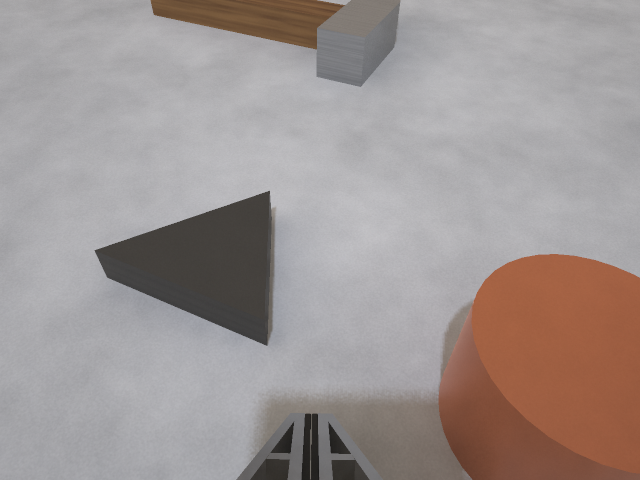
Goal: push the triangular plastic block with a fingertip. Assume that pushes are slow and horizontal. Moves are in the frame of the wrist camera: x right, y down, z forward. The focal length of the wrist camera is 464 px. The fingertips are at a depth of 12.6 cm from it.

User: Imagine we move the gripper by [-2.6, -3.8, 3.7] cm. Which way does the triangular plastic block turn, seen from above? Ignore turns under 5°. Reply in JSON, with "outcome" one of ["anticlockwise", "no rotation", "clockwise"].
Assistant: {"outcome": "anticlockwise"}

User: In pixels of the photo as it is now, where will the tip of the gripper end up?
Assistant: [237, 282]

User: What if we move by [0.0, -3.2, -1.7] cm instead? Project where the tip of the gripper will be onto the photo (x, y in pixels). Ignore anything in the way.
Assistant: [309, 325]

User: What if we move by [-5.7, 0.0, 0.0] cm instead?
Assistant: [101, 433]

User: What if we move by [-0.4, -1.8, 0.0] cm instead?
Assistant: [297, 365]
